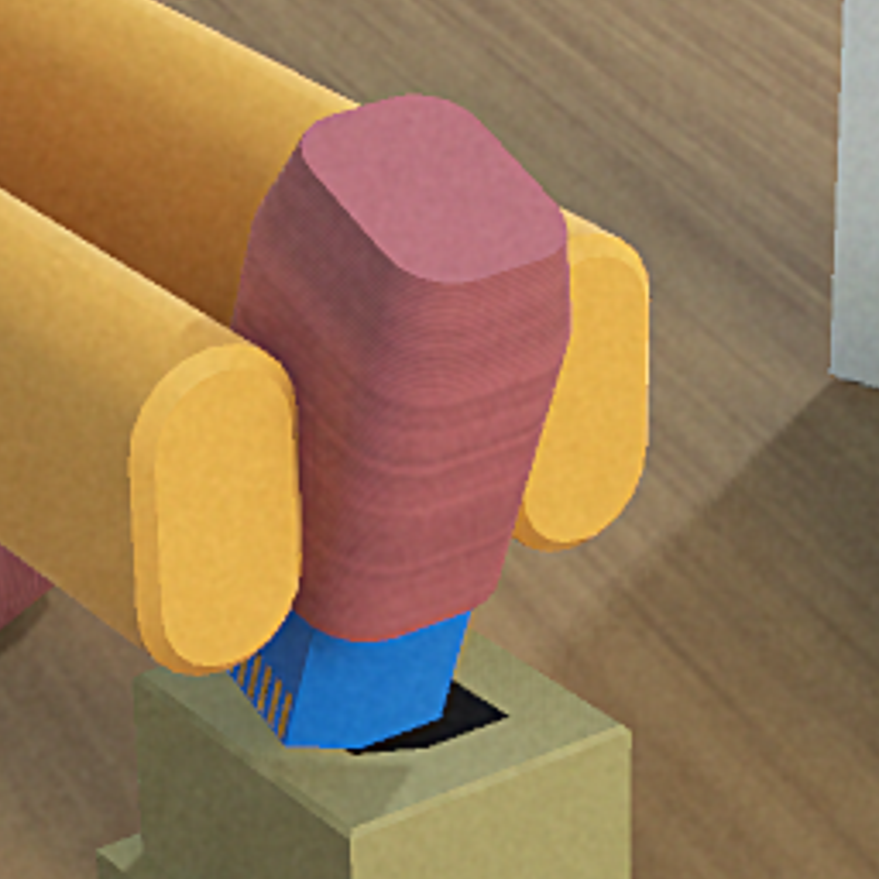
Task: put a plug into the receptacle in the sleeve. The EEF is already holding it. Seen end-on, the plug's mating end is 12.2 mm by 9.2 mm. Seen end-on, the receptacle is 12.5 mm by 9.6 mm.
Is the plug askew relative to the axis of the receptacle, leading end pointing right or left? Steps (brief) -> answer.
Leading end at [312, 671]
30 mm back along its center line: [411, 273]
If it were straight, that would be at [295, 171]
The difference has a component of 112.7 px right
At about 19.47 px/mm, that's 112.7 / 19.47 = 5.8 mm
Its top leans asin(5.8 / 30) = 11° that way, so its leading end points left
Final answer: left
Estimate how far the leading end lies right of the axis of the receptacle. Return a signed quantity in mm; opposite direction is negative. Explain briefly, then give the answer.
Leading end at [312, 671], receptacle at [377, 698]
Gap along the axis ≈ 3.4 mm
Pushed straight in, it lands at [314, 724]
Its miss has a component of 63.7 px left
Scale that way ≈ 17.61 px/mm
Offset = 63.7 / 17.61 = 3.6 mm
Final answer: -3.6
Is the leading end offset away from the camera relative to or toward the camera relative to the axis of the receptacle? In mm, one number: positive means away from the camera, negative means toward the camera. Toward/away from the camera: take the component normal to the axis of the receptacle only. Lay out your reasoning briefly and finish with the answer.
Leading end at [312, 671], receptacle at [377, 698]
Gap along the axis ≈ 3.4 mm
Pushed straight in, it lands at [314, 724]
Its miss has a component of 24.0 px toward the camera
Scale that way ≈ 8.79 px/mm
Offset = 24.0 / 8.79 = 2.7 mm
Final answer: -2.7
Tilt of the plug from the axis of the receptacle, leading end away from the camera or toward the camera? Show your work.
If it were straight, the plug would be seen about 61° from end-on
It's seen about 44° from end-on
Its top leans 61 - 44 = 17° toward the camera, so its leading end points away from the camera
Final answer: away
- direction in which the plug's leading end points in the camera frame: [-0.16, 0.68, 0.72]
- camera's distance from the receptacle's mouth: 21.9 cm
